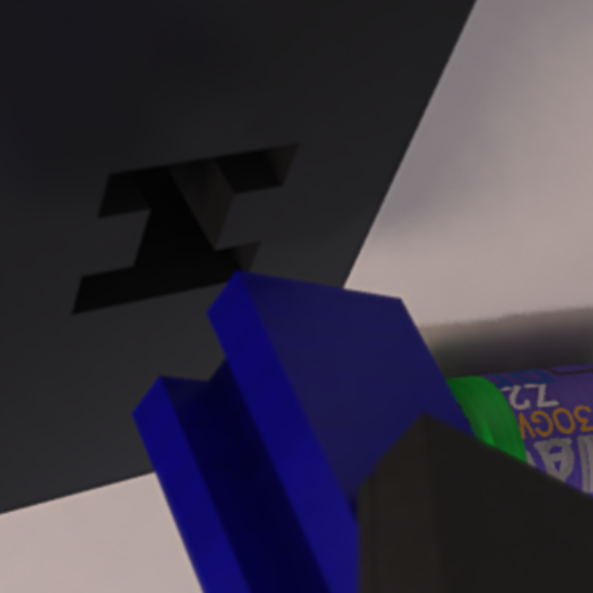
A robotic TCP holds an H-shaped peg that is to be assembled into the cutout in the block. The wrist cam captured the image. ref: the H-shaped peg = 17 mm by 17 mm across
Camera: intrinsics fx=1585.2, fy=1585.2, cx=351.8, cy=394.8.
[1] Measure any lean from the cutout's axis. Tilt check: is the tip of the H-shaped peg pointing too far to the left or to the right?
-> right

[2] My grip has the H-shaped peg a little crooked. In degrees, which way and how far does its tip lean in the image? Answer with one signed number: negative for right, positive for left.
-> -4°

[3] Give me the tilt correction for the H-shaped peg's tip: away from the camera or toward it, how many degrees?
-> Toward the camera, 6°

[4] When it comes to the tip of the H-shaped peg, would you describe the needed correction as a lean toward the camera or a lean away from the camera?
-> Toward

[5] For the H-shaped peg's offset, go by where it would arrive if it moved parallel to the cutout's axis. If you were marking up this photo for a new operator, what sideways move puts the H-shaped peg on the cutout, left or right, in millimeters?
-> Left, 0.8 mm

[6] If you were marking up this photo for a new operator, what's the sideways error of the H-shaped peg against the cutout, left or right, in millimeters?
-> Right, 0.8 mm

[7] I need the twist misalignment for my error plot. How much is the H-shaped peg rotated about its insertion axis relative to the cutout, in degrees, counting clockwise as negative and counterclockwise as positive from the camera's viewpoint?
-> -18°

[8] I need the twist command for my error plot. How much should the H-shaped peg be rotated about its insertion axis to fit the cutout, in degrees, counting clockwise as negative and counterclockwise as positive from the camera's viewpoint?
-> 18°

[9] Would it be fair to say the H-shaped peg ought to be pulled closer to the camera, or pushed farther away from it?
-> pulled
